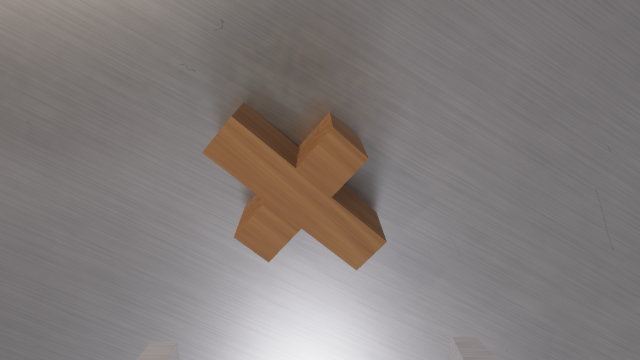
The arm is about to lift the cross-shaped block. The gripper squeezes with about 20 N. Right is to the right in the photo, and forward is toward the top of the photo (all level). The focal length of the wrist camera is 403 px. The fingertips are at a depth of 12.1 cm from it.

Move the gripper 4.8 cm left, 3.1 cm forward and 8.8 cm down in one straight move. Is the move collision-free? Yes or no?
No

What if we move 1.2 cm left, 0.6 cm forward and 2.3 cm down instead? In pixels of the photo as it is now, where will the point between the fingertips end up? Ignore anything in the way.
(280, 289)

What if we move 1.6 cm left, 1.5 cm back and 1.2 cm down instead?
(268, 357)

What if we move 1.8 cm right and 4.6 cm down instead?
(357, 264)

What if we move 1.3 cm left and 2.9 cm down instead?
(277, 292)

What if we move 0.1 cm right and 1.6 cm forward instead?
(317, 306)
